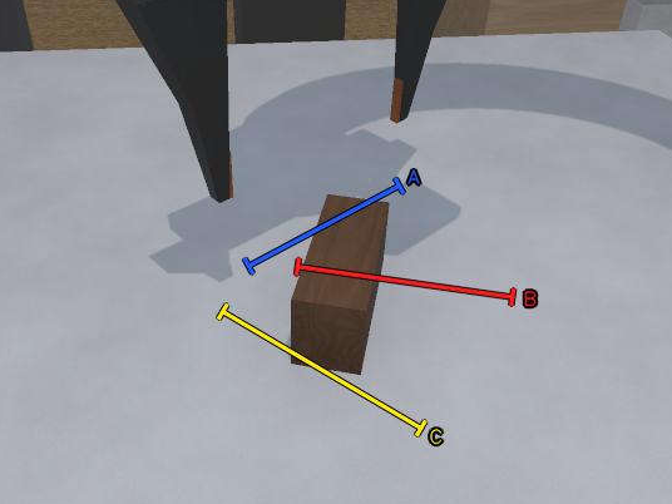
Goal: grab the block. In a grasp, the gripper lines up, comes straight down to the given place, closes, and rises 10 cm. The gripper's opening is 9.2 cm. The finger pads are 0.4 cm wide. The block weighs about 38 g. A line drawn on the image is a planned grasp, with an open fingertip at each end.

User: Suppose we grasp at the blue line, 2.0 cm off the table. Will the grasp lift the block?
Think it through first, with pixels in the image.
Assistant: Open fingertips: (248, 266) and (399, 185)
Way in: clear.
The fingers overlap it by 1.3 cm from their tips.
They meet a corner or a slope.
That's too steep for friction to hold.
Answer: No.
